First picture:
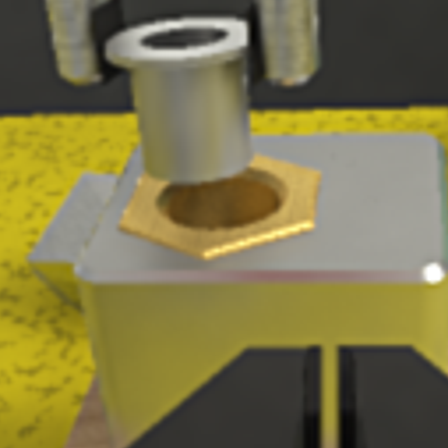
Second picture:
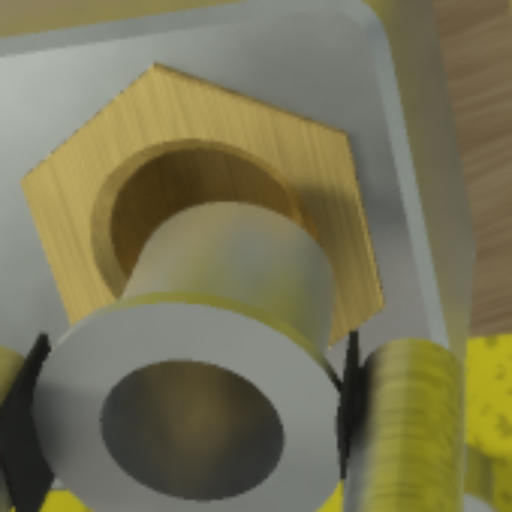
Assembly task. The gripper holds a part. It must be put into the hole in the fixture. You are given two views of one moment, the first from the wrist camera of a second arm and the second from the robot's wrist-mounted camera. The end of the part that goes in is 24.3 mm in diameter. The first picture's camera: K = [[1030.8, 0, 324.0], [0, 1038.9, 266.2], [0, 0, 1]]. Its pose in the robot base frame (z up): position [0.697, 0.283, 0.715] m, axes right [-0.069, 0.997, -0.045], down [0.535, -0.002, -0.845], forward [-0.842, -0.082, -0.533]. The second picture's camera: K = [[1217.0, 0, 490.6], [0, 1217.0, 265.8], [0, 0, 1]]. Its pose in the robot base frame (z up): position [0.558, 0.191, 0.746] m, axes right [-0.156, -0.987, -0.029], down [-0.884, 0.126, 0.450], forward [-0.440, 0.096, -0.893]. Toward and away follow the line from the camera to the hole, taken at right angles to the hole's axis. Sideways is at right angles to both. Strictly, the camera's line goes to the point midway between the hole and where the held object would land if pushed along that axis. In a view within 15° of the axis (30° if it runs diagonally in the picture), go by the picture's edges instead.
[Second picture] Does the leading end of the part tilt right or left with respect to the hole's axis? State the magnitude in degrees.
Left, 4°
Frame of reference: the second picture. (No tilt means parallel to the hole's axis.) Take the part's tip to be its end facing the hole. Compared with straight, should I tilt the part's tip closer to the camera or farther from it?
Farther from the camera.
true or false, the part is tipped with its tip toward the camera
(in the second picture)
true
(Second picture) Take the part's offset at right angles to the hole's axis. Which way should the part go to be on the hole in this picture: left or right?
left
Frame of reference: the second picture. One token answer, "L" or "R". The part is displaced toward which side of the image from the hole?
R
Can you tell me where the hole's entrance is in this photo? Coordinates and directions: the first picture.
[222, 196]
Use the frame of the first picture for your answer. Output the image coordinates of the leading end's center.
[198, 162]
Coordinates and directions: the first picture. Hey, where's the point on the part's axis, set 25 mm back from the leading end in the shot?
[185, 50]
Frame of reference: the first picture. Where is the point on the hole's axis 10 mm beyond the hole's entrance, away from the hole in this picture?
[218, 155]
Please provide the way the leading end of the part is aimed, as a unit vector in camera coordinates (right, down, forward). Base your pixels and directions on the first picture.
[0.06, 0.89, 0.44]
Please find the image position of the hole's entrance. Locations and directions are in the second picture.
[205, 247]
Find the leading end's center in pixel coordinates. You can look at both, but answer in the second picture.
[237, 287]
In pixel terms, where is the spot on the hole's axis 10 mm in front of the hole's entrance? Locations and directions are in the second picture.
[185, 283]
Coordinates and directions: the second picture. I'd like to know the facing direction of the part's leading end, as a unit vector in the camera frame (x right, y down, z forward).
[-0.01, -0.53, 0.85]
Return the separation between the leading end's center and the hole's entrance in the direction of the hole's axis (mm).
7 mm
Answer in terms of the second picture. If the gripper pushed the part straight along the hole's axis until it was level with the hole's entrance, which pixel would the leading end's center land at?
[249, 262]
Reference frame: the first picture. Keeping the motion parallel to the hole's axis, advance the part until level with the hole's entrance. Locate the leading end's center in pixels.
[202, 190]
